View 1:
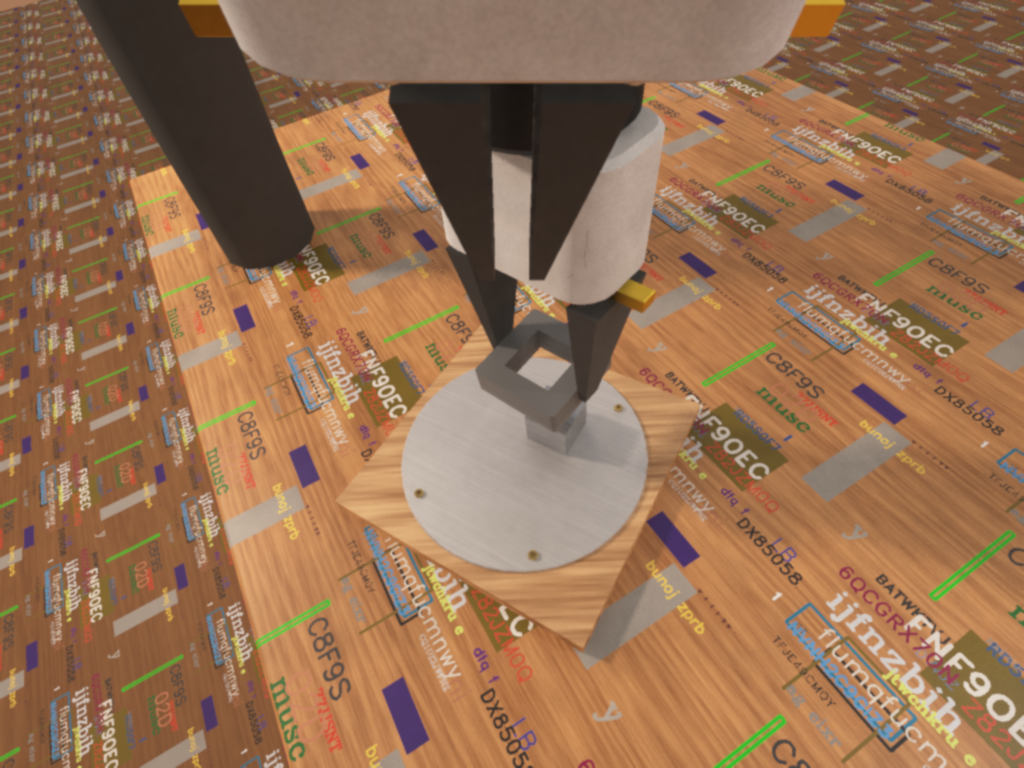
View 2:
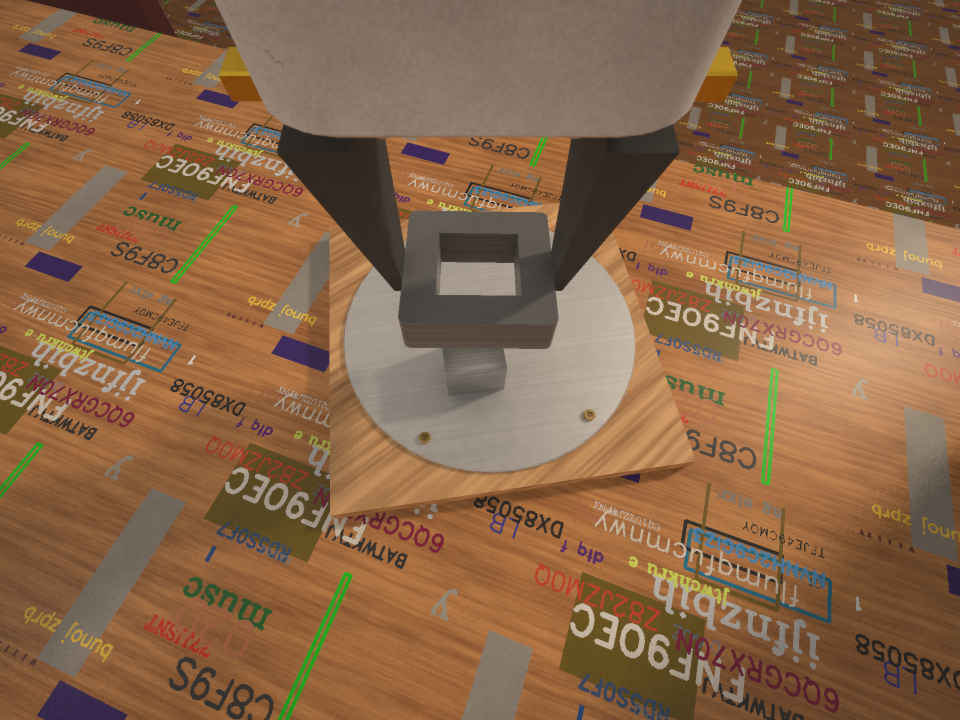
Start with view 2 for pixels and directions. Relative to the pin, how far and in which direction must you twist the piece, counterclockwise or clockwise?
Twist it 8° counterclockwise.
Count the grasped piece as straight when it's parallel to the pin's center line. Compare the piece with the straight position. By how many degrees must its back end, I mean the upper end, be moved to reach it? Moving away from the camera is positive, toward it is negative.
-4°
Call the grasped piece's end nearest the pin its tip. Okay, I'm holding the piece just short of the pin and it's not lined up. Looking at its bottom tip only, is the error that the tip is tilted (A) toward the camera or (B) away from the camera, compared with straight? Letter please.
A
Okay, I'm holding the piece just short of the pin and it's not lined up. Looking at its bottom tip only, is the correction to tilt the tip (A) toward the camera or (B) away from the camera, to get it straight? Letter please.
B
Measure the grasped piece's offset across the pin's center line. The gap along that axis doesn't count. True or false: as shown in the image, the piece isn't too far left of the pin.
True
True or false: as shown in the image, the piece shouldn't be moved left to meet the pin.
False
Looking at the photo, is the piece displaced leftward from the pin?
No
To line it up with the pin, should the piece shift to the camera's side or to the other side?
the camera's side
